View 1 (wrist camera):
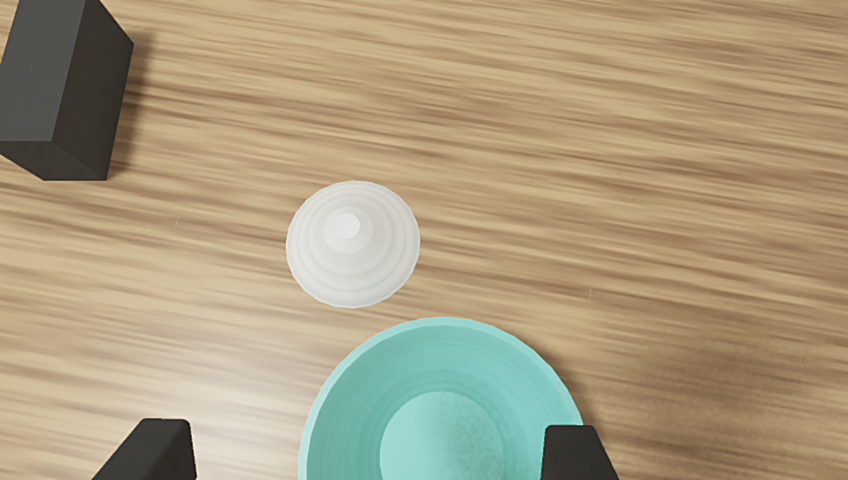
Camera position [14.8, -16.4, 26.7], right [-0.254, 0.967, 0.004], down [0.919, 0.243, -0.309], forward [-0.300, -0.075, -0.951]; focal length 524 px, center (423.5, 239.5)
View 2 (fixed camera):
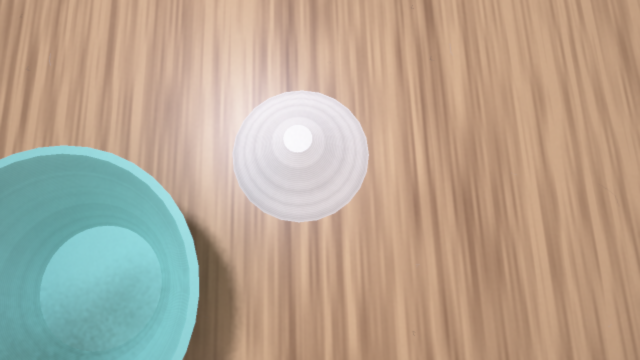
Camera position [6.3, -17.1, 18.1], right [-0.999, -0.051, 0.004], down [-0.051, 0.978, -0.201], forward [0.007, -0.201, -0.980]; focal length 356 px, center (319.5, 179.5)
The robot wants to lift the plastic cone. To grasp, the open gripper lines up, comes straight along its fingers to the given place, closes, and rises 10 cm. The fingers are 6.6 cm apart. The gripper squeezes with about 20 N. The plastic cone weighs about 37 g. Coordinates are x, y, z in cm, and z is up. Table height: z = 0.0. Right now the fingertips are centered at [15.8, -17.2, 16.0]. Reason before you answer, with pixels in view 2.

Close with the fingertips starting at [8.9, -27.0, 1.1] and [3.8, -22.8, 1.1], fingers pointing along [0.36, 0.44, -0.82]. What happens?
Open fingertips: [278, 57] and [374, 138]
Their height above the table: 1.1 cm
Way in: clear.
Between the pads: nothing. They close 0.3 cm short of it.
Answer: The fingers miss it, and close on air.
